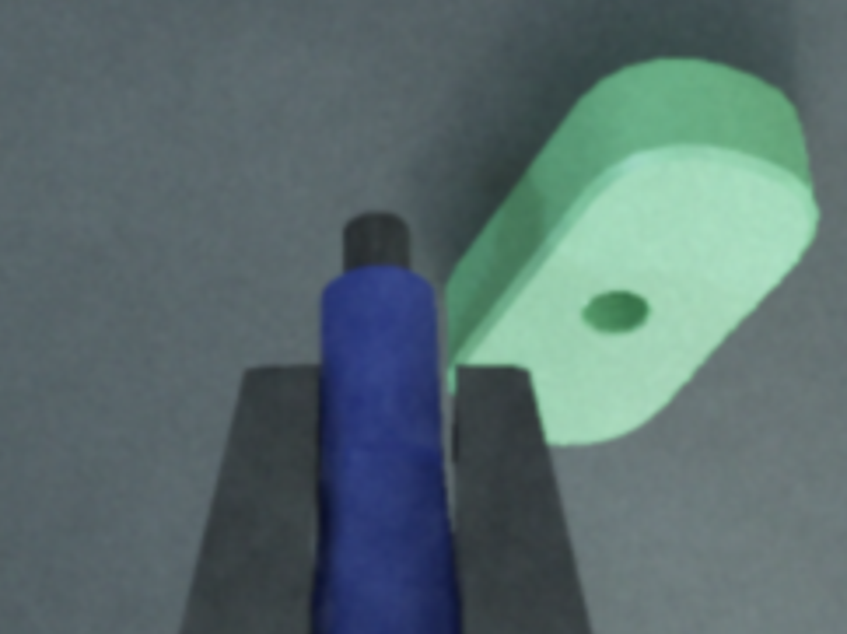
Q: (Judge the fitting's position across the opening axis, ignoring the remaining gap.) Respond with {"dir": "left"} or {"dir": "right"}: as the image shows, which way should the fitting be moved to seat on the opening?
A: {"dir": "right"}
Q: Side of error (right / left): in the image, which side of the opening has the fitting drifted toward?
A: Left
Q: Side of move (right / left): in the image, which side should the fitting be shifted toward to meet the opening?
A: Right
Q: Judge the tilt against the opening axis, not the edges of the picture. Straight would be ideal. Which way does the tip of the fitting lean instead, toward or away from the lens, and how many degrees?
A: Toward the lens, 4°
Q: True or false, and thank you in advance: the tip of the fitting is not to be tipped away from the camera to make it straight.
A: False
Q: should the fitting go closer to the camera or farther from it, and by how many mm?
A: farther from the camera, 12.1 mm
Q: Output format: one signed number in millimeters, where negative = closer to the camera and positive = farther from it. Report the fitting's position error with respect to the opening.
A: -12.1
